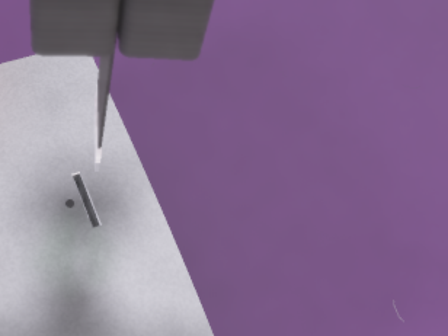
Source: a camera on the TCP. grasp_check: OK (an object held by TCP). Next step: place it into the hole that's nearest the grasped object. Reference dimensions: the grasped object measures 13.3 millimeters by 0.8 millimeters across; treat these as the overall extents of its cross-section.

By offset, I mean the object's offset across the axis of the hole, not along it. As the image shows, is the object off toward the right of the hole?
Yes

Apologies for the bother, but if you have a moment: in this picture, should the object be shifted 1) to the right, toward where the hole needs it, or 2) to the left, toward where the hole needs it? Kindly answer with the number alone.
2

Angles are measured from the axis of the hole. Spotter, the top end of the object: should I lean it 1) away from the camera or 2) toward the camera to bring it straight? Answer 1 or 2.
1

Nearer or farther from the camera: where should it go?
farther

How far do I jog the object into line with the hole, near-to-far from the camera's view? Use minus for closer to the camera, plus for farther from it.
+1 mm

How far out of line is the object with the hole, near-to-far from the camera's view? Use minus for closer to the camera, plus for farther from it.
-1 mm

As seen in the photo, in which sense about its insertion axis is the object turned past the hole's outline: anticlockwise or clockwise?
clockwise

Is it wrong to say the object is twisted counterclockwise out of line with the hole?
Yes
